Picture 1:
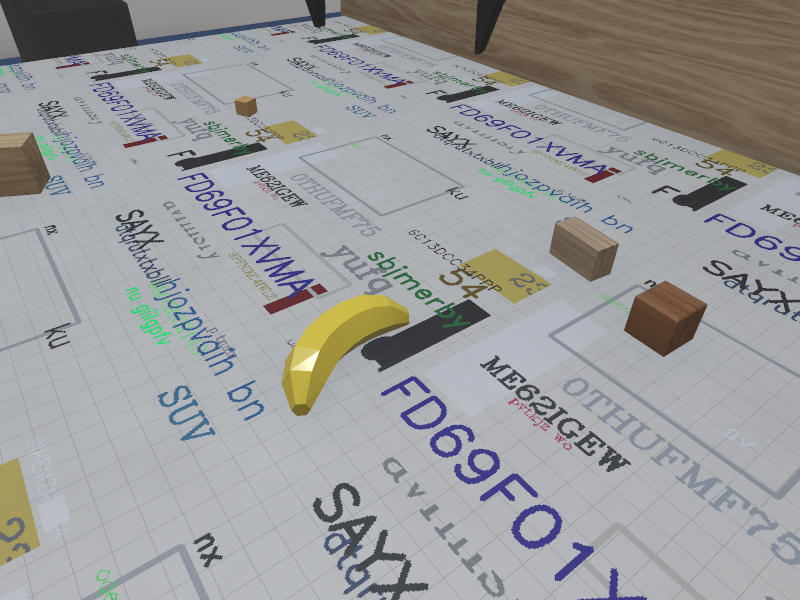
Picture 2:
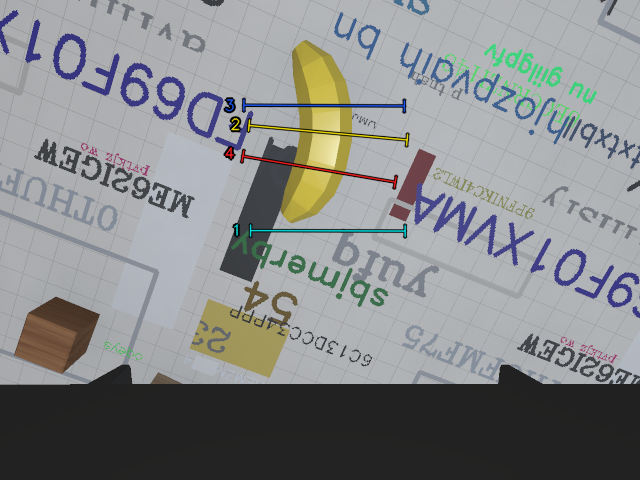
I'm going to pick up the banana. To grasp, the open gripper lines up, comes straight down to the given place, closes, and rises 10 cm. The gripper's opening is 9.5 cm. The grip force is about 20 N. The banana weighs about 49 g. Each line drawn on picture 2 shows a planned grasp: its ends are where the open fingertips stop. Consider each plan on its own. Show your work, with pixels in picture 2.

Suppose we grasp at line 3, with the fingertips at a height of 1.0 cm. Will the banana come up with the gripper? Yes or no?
Open fingertips: (243, 105) and (404, 106)
Way in: clear.
The fingers overlap it by 1.7 cm from their tips.
Width at the pads: 3.2 cm
Once gripped, the pads press on it about 5° from head-on.
Weight: about 49 g
Center of mass: (318, 137), 1.9 cm horizontally from the middle of where it's gripped
The pads can hold that.
Answer: Yes

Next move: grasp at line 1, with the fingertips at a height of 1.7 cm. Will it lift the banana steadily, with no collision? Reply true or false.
Open fingertips: (250, 230) and (405, 231)
Way in: clear.
Between the pads: nothing. They close 0.6 cm to the side of it.
Answer: false
